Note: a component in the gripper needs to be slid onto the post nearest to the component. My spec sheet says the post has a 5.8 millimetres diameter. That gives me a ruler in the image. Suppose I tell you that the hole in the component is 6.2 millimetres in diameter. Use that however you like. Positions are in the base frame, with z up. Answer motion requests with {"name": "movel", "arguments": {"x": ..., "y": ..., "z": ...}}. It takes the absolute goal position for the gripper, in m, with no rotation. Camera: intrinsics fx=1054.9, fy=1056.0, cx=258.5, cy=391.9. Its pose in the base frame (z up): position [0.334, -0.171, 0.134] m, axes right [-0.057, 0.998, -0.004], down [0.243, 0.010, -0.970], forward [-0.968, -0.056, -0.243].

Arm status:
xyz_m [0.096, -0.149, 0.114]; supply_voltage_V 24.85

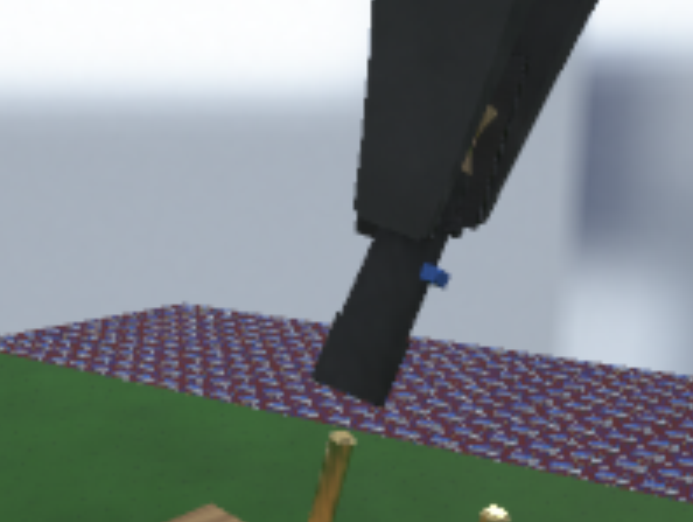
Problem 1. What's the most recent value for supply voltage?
24.85 V
